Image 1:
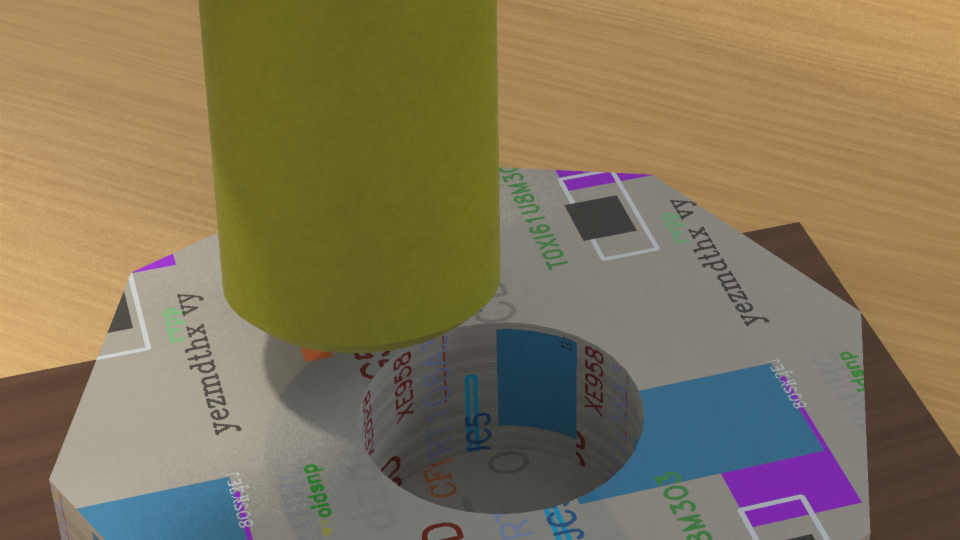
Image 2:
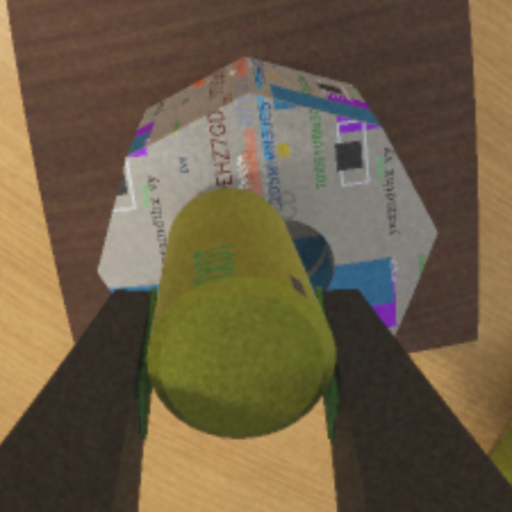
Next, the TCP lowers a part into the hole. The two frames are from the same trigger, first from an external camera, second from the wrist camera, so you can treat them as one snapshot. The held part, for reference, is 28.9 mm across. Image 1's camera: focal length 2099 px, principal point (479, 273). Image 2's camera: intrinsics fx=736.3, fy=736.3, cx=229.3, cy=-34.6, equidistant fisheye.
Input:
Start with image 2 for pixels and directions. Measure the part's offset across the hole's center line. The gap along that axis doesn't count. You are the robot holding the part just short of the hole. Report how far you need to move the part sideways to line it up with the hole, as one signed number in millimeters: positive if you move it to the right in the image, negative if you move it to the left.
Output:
+11.7 mm
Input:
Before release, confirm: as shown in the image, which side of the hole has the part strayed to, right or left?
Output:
Left
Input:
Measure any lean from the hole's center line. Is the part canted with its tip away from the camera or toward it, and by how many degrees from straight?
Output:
Tip away from the camera, 9.8°
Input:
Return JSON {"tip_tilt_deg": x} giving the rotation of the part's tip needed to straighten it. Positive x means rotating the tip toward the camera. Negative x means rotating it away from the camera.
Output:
{"tip_tilt_deg": 9.8}
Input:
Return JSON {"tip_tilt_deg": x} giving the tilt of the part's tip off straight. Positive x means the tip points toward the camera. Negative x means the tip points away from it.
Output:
{"tip_tilt_deg": -9.8}
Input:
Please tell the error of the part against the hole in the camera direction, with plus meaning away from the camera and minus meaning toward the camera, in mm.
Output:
-12.6 mm
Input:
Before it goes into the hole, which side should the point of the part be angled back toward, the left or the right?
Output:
It should be angled back toward the right.
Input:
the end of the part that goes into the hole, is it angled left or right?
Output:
left
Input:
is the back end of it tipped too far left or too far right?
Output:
right
